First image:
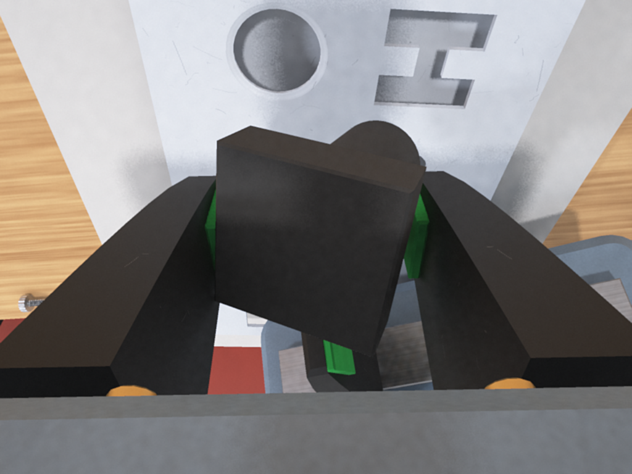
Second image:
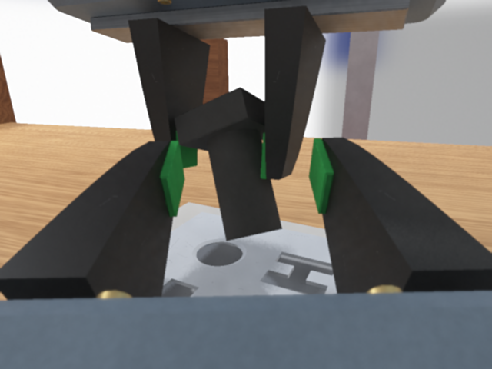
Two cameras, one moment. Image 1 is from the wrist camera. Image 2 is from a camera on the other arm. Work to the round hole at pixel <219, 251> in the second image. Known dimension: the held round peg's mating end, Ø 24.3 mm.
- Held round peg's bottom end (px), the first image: (376, 164)
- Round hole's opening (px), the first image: (277, 55)
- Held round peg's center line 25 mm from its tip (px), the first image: (349, 195)
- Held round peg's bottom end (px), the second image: (254, 235)
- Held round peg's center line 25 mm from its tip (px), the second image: (242, 178)
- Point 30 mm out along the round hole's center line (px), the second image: (217, 199)
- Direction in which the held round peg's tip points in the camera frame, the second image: [0.21, 0.96, -0.16]
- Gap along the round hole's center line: 24.8 mm
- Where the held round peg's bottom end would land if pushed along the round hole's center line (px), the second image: (254, 284)
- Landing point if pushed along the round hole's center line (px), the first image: (368, 114)

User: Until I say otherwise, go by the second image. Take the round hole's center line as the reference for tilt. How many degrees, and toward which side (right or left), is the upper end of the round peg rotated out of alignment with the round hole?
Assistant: 11° to the left

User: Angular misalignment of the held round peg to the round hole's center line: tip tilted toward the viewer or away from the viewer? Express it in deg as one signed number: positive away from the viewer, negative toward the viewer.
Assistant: -28

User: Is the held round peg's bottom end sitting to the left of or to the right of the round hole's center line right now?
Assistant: Right

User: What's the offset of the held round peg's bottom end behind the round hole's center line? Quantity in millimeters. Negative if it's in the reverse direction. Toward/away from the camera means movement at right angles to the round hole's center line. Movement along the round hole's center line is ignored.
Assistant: -29.3

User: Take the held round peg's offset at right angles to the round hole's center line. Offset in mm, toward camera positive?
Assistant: 29.3 mm

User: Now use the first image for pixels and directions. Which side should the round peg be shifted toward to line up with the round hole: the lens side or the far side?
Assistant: the lens side

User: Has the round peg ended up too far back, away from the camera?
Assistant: Yes

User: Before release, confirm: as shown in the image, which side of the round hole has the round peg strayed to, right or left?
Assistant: Right
